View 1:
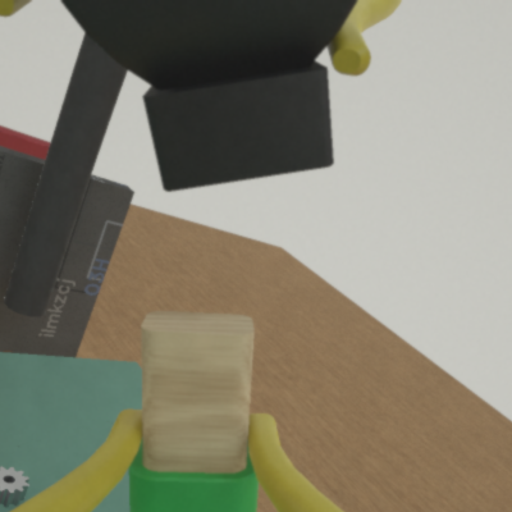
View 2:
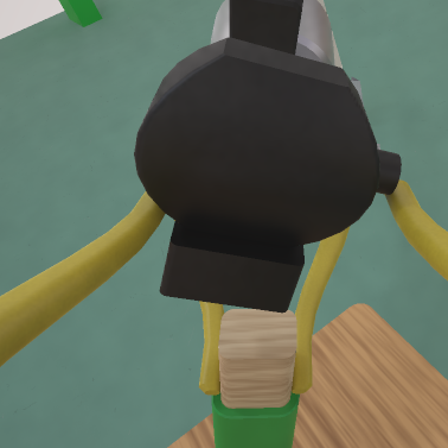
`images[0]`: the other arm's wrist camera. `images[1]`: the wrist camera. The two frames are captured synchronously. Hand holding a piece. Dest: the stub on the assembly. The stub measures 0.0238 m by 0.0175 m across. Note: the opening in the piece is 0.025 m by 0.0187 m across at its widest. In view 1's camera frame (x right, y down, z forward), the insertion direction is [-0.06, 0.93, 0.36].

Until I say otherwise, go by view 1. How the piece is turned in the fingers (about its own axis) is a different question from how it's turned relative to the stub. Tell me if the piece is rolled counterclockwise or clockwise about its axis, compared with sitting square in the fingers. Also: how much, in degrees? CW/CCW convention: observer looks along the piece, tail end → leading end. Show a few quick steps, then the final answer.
Across its leading end, its midline runs from [167, 176] to [325, 152]
Square in the fingers, that would run from [167, 175] to [325, 152]
So it's rolled about 2° counterclockwise
=> Counterclockwise, 2°
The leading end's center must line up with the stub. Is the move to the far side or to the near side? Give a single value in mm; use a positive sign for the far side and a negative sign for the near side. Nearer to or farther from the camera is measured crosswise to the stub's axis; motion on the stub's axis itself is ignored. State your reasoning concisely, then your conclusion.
View 1: leading end at [246, 164], stub at [199, 322]
View 2: leading end at [228, 270], stub at [258, 333]
Let g be the gap along the axis, d the offset away from view 1's camera, and s the offset to the right in view 1
s ≈ 8.7 mm
In view 1 it looks 32.2 mm out along the axis: 0.97 g + 0.26 d - 0.01 s = 32.2
In view 2 it looks 16.1 mm out along the axis: 0.52 g - 0.86 d + 0.01 s = 16.1
Solving: g = 32.9 mm, d = 1.3 mm
=> -1.3
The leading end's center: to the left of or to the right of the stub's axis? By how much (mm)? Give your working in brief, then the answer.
Leading end at [246, 164], stub at [199, 322]
Gap along the axis ≈ 33.0 mm
Pushed straight on, it lands at [238, 322]
Its miss has a component of 39.3 px right
Scale that way ≈ 4.54 px/mm
Offset = 39.3 / 4.54 = 8.7 mm
=> Right, 8.7 mm
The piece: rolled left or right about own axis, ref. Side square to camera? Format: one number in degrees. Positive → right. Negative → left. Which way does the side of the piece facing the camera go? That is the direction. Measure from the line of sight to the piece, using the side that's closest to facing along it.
1
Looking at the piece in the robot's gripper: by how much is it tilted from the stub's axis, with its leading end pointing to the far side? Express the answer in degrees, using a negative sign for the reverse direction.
12
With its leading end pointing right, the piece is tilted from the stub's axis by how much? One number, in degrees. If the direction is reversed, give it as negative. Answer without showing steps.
12
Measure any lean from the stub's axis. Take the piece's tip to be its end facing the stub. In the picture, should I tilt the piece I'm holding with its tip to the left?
Yes
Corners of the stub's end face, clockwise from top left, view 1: [149, 310], [251, 314], [255, 335], [138, 330]
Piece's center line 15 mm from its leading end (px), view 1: [234, 82]
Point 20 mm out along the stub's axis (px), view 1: [201, 228]
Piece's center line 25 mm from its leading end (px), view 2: [249, 195]
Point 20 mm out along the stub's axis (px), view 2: [260, 295]
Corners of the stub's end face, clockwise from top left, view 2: [222, 308], [296, 309], [296, 358], [216, 359]
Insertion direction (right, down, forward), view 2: [-0.13, 0.75, 0.65]
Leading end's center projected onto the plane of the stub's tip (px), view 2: [230, 336]
